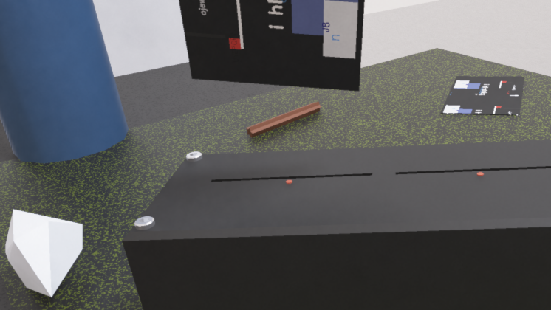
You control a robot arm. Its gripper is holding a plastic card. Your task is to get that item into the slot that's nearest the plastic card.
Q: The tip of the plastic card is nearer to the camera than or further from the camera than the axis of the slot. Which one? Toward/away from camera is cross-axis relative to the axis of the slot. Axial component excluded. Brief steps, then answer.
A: Tip at [276, 84], slot at [291, 177]
Gap along the axis ≈ 29.5 mm
Pushed straight in, it lands at [288, 167]
Its miss has a component of 10.4 px further from the camera
Scale that way ≈ 1.21 px/mm
Offset = 10.4 / 1.21 = 8.6 mm
Final answer: Further
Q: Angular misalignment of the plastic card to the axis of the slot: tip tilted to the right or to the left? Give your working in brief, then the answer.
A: Tip at [276, 84]
20 mm back along its center line: [273, 28]
If it were straight, that would be at [266, 21]
The difference has a component of 5.2 px to the right
At about 3.31 px/mm, that's 5.2 / 3.31 = 1.6 mm
Its tail end leans asin(1.6 / 20) = 5° that way, so its tip points to the left
Final answer: Left
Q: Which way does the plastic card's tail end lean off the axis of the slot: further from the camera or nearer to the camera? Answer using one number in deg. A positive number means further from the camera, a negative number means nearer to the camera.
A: -18
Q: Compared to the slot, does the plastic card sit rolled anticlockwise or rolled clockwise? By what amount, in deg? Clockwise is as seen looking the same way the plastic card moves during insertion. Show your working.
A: Across its tip, its midline runs from [196, 78] to [354, 90]
Matched to the slot, that would run from [197, 77] to [354, 91]
So it's rolled about 1° anticlockwise
Final answer: 1° anticlockwise
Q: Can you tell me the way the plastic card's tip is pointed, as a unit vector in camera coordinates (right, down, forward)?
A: [-0.07, 0.70, 0.71]
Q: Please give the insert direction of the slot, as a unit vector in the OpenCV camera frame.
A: [0.07, 0.87, 0.48]
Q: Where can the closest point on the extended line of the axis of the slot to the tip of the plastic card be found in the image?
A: [278, 92]
